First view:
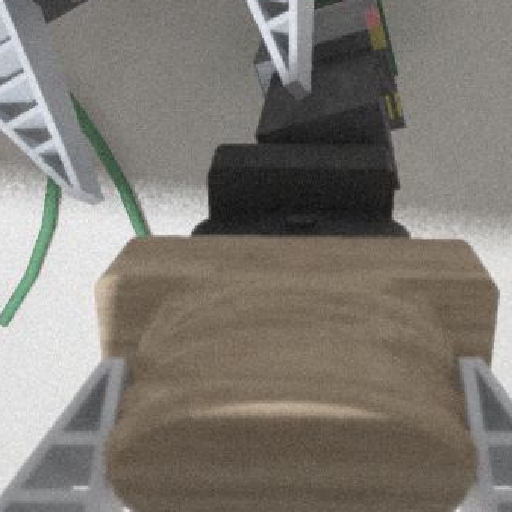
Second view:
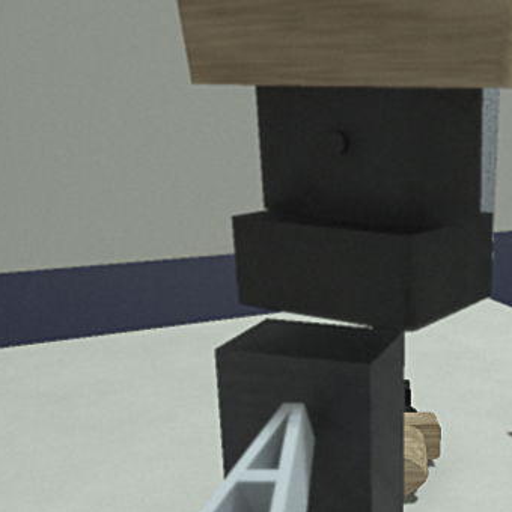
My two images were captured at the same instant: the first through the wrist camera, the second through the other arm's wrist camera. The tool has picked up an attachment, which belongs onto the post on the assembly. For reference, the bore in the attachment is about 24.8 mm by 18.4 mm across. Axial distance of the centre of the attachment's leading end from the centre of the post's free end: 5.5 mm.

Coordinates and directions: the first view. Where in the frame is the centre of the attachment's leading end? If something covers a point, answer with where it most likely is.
(301, 210)
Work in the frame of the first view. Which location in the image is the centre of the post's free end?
(328, 162)
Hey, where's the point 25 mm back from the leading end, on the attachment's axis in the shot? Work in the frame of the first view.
(299, 265)
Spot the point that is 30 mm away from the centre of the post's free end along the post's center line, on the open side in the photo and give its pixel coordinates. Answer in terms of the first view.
(326, 222)
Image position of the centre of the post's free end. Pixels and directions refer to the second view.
(314, 339)
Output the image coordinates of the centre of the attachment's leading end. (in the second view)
(368, 299)
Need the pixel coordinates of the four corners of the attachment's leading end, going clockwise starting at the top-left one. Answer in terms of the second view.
(232, 304), (336, 273), (496, 295), (411, 334)
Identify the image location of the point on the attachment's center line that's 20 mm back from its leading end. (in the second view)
(364, 172)
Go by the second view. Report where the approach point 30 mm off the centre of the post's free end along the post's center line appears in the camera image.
(308, 142)
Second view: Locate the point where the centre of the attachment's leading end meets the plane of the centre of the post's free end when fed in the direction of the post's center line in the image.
(368, 332)
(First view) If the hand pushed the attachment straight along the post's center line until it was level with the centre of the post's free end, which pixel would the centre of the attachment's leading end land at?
(302, 199)
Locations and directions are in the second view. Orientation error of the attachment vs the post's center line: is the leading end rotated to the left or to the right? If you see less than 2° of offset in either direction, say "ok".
ok
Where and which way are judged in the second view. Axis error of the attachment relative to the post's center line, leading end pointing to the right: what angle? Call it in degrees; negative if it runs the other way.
1.1
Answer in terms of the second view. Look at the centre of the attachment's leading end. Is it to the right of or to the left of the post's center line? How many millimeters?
9 mm right
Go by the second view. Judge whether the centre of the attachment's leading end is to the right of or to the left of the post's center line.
Right
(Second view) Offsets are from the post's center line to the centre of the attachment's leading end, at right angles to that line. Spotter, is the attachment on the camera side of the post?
No
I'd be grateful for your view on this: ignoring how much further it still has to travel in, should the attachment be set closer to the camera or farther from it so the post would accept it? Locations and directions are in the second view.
closer
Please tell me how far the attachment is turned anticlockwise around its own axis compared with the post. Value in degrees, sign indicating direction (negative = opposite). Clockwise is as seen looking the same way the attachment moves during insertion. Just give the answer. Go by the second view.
-16.5
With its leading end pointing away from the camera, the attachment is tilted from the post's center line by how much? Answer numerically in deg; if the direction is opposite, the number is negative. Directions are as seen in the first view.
0.4
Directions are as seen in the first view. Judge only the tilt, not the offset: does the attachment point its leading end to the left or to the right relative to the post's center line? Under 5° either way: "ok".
ok
